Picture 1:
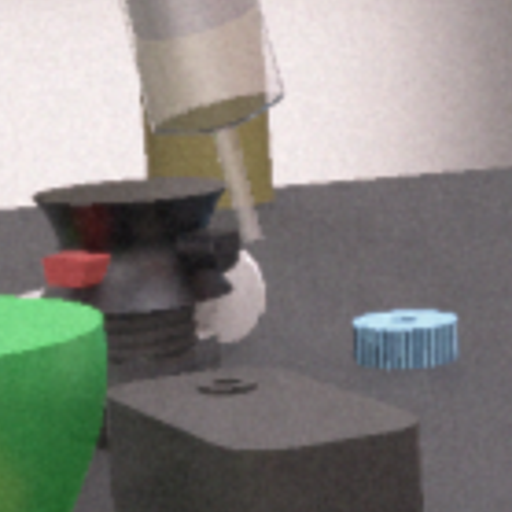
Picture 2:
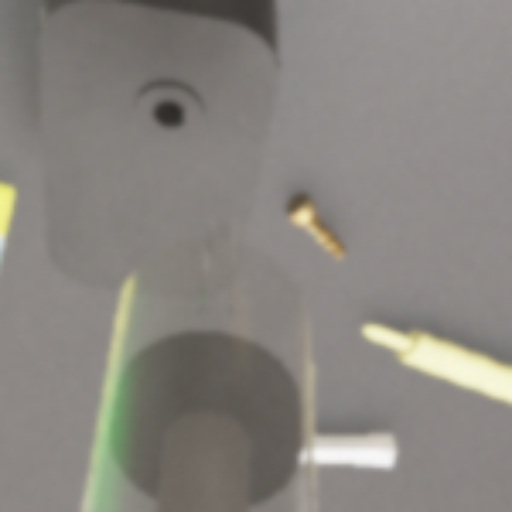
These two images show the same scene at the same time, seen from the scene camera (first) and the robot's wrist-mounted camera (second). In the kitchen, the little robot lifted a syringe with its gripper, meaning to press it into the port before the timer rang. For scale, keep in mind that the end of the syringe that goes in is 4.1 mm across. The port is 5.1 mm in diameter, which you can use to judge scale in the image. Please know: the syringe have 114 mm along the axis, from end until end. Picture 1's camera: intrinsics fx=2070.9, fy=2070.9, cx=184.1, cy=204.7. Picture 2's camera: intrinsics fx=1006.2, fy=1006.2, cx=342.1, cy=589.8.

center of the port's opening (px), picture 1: [226, 381]
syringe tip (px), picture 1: [253, 241]
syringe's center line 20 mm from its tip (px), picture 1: [222, 127]
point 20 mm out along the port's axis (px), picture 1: [220, 263]
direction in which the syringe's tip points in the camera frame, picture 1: [0.25, 0.96, -0.13]
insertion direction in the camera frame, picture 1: [0.06, 0.99, 0.12]
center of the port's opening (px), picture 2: [169, 114]
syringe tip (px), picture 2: [222, 230]
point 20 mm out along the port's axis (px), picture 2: [167, 220]
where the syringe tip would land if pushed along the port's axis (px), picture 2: [221, 110]
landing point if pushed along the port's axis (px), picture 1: [260, 373]

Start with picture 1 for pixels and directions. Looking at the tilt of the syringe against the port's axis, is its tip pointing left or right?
right

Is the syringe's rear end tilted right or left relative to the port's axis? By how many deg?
12° left

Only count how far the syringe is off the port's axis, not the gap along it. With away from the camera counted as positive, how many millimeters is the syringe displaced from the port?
5 mm

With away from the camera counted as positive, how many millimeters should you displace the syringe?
-5 mm

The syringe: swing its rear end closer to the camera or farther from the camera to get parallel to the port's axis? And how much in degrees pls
15° closer

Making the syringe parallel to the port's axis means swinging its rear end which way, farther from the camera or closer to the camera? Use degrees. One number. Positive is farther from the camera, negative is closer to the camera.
-15

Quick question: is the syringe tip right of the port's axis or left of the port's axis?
right

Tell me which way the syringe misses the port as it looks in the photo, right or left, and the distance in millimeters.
Right, 6 millimeters
